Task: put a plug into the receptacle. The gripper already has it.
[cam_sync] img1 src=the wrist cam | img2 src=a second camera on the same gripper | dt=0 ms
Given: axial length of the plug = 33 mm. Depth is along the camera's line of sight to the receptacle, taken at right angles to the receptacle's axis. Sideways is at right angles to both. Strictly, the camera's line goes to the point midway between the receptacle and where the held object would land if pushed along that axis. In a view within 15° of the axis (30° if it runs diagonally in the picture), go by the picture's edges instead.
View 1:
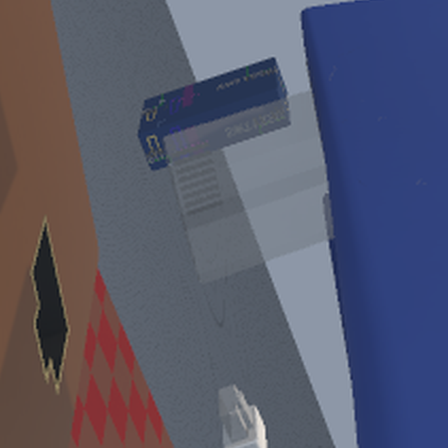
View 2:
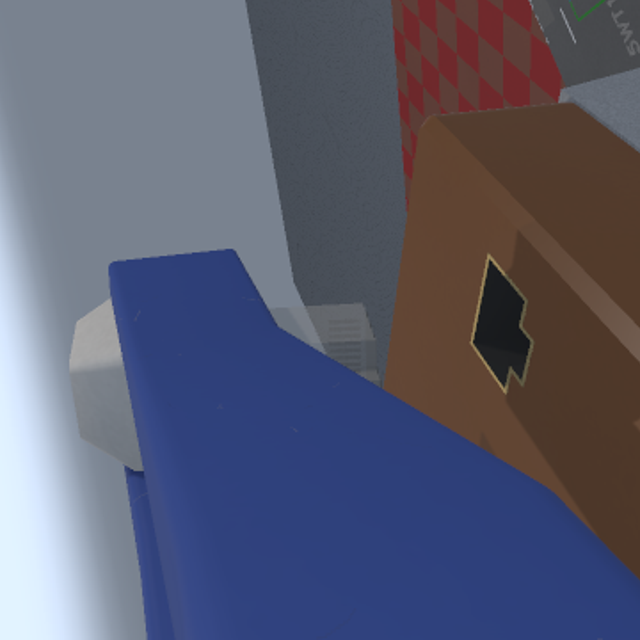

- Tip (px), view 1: (179, 210)
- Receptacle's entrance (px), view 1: (50, 302)
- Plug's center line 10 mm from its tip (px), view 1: (285, 175)
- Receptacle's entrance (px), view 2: (497, 323)
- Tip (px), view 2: (371, 364)
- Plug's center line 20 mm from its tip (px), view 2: (189, 373)
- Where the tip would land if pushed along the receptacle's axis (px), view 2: (479, 351)
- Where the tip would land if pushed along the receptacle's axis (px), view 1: (42, 231)
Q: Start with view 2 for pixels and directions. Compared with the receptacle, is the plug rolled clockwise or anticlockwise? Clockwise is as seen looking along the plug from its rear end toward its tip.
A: Anticlockwise
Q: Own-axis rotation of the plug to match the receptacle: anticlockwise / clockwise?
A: Clockwise
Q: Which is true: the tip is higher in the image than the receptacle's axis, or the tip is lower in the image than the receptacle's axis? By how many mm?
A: 2.7 mm lower
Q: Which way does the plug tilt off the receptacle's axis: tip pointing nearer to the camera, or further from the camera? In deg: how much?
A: 10.2 degrees nearer
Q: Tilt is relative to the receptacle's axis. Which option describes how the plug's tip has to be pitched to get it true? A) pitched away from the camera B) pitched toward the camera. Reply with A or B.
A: A
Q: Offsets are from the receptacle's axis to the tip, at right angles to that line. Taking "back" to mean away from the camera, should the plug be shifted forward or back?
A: forward
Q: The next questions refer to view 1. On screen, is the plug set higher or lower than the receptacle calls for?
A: higher
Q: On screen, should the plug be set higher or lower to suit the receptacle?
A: lower
